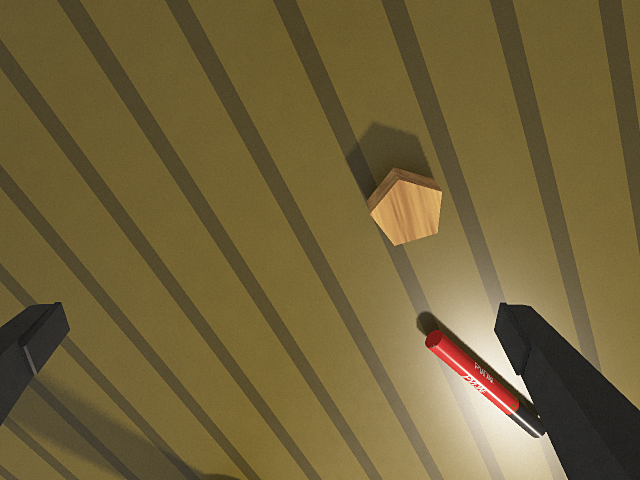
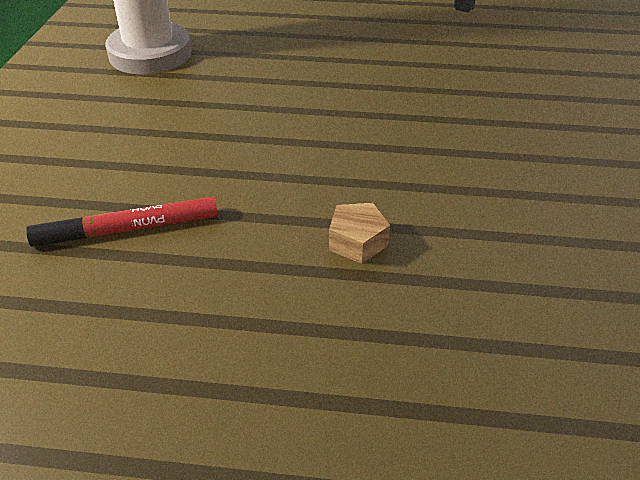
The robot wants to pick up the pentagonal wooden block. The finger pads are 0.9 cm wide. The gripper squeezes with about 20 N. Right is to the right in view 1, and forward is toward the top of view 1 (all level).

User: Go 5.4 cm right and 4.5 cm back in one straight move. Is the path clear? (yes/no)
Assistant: yes
